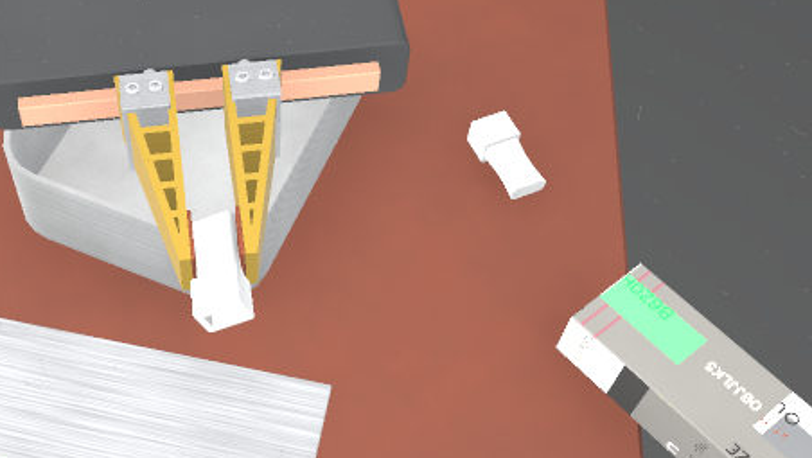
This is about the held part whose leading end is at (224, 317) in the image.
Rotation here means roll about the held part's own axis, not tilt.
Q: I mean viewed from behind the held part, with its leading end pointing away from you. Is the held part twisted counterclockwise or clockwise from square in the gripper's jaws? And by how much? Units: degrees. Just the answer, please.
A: clockwise, 23.5°
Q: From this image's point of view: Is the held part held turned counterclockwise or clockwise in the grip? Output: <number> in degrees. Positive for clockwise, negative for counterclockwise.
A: -23.5
